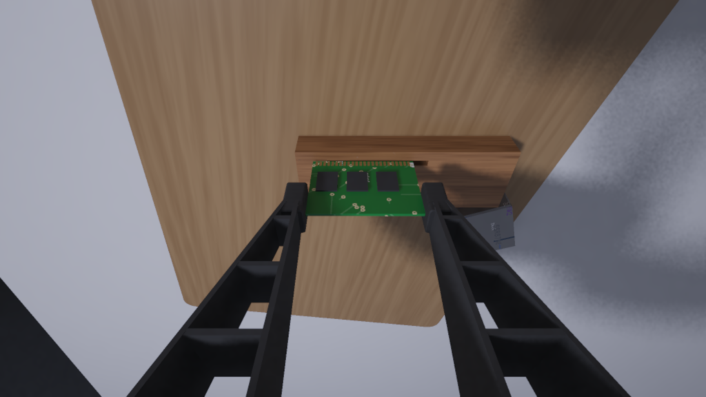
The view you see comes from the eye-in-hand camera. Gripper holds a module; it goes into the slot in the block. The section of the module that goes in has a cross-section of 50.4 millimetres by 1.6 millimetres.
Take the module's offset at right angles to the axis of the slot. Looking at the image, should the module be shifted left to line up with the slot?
No
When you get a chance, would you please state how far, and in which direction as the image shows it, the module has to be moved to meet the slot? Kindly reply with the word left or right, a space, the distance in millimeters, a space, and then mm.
right 7.3 mm
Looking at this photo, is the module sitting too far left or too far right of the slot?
It's sitting too far left.
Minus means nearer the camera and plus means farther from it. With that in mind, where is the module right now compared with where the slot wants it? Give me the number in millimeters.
-2.2 mm
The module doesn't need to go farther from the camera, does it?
Yes, it does.
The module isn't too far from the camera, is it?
No, it isn't.
